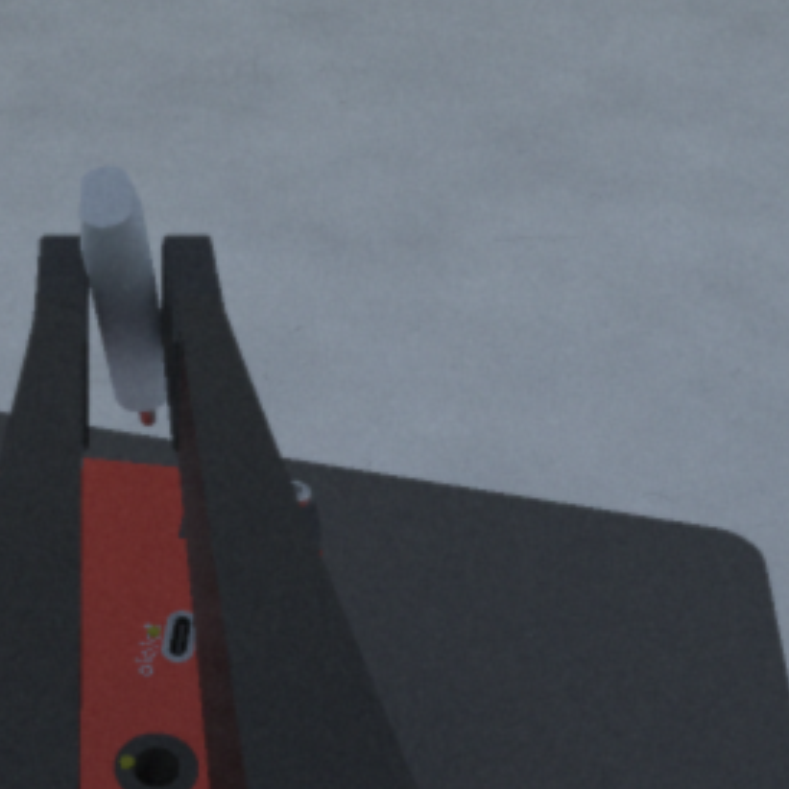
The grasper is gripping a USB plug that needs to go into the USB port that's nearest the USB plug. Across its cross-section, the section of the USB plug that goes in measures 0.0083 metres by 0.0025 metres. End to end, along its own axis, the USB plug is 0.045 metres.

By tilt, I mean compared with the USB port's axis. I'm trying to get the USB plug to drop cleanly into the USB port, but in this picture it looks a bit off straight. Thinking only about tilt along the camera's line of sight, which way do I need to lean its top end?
Away from the camera

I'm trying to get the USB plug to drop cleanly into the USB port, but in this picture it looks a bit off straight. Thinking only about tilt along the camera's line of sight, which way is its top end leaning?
Toward the camera

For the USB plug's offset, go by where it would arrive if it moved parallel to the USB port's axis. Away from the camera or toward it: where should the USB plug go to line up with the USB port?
Toward it

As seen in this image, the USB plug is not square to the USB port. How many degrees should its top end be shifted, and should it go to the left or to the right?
6.0 degrees, to the right

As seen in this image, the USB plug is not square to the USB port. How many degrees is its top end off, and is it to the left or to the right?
6.0 degrees, to the left

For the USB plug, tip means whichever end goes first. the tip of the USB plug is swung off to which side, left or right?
right

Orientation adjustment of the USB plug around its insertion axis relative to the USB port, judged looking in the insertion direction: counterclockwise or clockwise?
clockwise

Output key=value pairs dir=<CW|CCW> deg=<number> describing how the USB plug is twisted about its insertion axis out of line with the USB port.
dir=CCW deg=11.2

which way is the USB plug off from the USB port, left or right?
left
